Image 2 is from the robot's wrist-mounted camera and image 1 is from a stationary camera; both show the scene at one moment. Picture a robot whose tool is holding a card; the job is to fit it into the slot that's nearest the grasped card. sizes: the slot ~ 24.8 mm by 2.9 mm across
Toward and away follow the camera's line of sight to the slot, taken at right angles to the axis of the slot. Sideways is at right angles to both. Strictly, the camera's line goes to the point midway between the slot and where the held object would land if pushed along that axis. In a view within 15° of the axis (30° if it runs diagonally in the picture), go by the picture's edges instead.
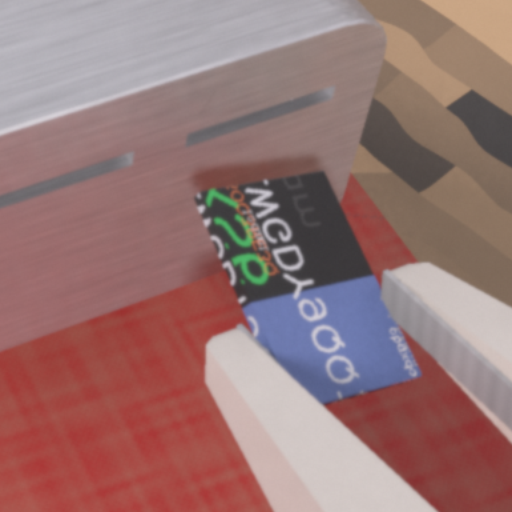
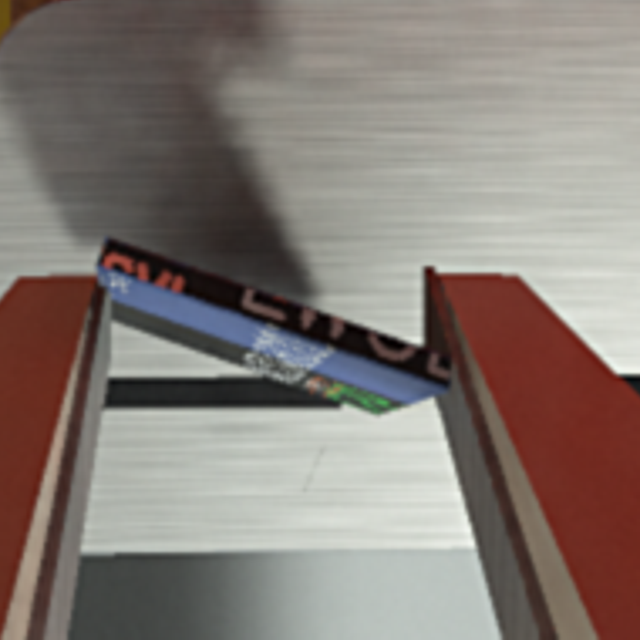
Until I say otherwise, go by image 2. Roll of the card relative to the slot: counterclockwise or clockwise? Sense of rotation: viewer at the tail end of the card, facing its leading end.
clockwise
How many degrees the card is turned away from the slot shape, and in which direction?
19° clockwise
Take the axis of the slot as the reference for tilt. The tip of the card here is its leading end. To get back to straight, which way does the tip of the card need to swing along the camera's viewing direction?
Toward the camera
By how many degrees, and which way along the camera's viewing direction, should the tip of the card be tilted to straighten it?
20° toward the camera
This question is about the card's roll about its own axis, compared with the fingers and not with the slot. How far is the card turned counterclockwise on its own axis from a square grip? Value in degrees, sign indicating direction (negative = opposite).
-19
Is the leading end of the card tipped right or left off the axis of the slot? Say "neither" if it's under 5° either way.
neither
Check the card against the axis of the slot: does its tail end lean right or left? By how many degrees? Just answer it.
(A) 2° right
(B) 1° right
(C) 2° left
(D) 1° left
A
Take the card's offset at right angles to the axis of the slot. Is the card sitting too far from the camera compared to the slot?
No
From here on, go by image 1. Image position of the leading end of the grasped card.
(260, 183)
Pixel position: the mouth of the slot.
(261, 116)
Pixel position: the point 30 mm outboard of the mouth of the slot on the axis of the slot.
(383, 268)
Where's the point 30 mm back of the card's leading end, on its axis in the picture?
(351, 381)
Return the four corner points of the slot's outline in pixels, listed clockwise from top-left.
(187, 133), (335, 85), (331, 99), (185, 147)
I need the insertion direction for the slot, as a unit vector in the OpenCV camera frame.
[-0.39, -0.64, 0.66]
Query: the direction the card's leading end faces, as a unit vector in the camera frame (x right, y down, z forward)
[-0.33, -0.86, 0.39]
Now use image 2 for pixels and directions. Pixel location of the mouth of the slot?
(204, 392)
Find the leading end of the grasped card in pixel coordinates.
(247, 355)
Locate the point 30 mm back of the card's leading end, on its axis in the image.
(272, 315)
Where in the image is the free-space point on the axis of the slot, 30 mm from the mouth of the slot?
(198, 530)
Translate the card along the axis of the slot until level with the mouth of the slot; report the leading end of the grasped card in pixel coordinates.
(246, 332)
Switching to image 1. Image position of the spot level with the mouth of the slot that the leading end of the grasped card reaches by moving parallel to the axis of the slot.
(233, 148)
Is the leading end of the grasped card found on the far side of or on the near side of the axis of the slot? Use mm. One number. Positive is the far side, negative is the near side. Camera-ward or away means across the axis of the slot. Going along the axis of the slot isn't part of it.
2.4
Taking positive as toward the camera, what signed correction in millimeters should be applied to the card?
+2.4 mm
